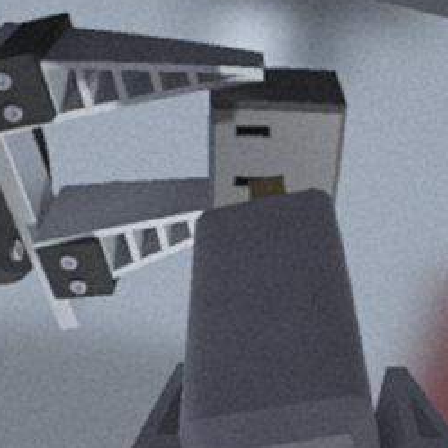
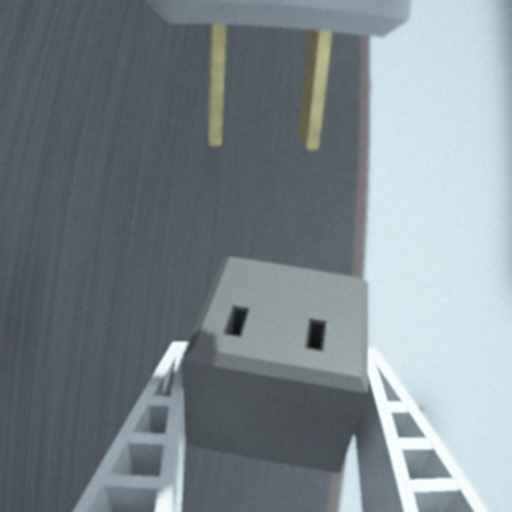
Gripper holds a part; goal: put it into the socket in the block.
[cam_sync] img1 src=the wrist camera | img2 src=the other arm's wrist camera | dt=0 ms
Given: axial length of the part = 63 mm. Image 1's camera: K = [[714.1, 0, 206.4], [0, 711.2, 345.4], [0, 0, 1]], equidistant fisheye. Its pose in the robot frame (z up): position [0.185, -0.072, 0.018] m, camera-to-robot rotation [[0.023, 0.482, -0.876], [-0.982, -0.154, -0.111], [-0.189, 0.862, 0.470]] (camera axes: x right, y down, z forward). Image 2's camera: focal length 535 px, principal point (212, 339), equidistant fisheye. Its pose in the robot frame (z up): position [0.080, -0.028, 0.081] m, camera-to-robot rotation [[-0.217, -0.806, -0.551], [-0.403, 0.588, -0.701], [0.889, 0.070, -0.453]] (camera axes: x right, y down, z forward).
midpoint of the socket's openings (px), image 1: (251, 157)
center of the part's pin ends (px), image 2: (261, 140)
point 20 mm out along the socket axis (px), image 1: (254, 206)
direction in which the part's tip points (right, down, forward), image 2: [-0.03, 0.76, 0.65]
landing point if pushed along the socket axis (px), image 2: (247, 309)
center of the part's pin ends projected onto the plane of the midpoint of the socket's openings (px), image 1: (268, 136)
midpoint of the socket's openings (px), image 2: (276, 327)

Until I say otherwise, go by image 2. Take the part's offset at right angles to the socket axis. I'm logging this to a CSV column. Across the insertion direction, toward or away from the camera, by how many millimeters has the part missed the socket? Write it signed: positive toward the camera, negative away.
-3.7

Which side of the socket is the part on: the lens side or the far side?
the far side

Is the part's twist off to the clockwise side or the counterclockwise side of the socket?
counterclockwise

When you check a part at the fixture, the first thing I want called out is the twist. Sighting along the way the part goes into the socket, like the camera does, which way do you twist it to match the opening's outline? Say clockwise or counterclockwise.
clockwise
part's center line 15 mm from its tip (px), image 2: (269, 32)
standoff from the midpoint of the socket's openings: 28.7 mm

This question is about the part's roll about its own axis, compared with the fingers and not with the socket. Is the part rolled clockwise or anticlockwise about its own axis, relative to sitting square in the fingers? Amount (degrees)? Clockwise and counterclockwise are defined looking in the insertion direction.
anticlockwise, 16°
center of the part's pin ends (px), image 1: (274, 208)
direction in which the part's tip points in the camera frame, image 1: [0.03, -0.70, 0.72]
